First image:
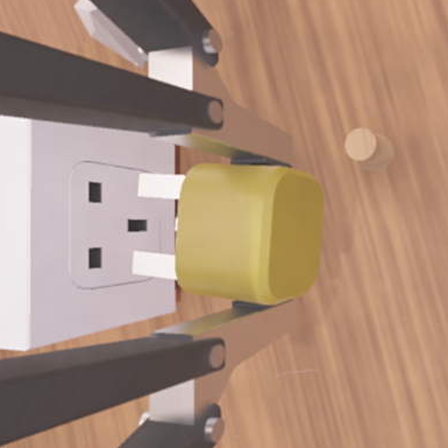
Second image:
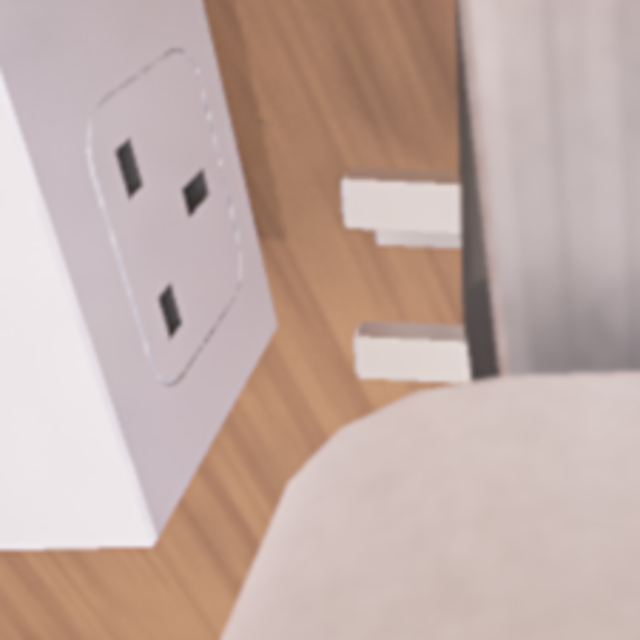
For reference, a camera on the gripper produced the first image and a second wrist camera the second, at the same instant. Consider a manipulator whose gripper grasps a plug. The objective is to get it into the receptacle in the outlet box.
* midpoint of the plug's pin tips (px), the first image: (165, 223)
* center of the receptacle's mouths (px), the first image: (120, 225)
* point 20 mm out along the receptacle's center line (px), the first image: (166, 224)
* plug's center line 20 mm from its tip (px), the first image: (220, 228)
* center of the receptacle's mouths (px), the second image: (177, 213)
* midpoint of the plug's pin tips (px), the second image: (368, 242)
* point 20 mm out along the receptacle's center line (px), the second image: (312, 208)
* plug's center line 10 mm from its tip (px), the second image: (442, 245)
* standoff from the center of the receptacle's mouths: 31 mm
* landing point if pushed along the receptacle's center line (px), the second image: (144, 250)
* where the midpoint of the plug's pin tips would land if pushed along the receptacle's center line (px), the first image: (89, 225)

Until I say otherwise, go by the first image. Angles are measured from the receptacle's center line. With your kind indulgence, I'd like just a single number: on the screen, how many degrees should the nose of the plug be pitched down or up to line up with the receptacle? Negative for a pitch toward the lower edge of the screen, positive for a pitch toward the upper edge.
-5°

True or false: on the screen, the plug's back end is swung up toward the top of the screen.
False

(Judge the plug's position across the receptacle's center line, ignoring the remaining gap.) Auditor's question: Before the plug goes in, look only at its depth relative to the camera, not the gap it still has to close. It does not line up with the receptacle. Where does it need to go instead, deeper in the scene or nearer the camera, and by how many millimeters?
Deeper in the scene, 12 mm

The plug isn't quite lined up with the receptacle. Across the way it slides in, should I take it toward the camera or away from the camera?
away

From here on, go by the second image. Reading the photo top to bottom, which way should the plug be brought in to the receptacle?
Toward the top

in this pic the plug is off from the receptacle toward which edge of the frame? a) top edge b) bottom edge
b
